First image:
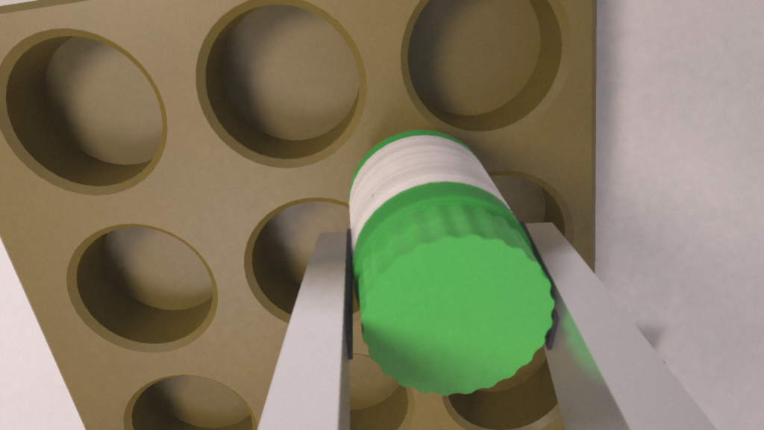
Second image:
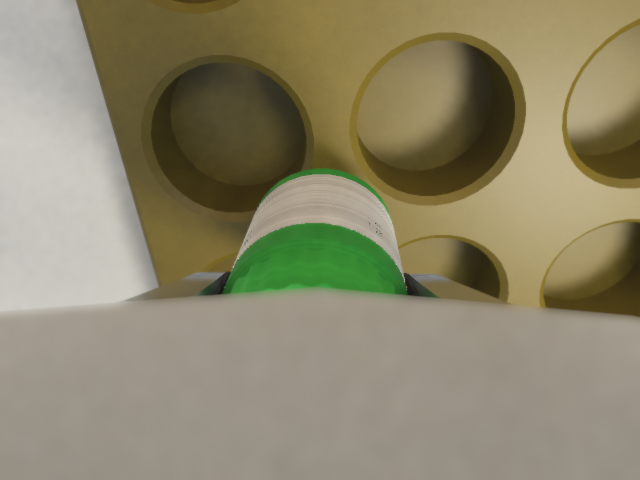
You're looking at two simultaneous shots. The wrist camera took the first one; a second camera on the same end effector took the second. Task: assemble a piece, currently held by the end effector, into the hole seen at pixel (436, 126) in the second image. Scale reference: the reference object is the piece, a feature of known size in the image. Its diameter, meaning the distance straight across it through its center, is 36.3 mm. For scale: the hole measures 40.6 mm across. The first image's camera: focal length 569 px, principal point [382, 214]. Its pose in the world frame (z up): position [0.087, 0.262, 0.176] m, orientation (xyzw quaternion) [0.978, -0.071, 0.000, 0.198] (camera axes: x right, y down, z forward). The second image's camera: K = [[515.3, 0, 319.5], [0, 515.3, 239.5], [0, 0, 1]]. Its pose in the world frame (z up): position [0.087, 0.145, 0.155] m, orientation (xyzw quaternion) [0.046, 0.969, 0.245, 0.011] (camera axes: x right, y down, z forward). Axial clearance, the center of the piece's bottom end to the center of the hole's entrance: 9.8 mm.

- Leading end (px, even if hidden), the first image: [417, 193]
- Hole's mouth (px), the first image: [319, 267]
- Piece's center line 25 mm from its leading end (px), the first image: [431, 237]
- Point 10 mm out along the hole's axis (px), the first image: [316, 283]
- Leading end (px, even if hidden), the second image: [322, 232]
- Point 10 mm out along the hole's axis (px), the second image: [445, 137]
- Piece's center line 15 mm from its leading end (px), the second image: [320, 259]
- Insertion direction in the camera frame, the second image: [0.00, -0.47, 0.88]
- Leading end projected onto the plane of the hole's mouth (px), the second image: [322, 216]
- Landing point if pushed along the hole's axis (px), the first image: [414, 181]
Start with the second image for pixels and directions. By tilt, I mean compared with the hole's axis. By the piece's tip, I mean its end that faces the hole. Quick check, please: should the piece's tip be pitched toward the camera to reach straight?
Yes
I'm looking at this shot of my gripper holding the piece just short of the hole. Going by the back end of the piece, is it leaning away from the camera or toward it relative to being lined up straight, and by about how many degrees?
Toward the camera, 4°
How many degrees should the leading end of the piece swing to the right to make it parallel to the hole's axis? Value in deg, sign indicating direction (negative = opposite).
-1
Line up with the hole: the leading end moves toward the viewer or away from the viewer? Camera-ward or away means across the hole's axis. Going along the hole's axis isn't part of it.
Toward
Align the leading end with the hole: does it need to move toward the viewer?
Yes
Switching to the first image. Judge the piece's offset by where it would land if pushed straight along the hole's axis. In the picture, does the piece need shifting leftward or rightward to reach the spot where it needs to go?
It needs shifting leftward.
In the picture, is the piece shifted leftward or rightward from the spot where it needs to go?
It's shifted rightward.
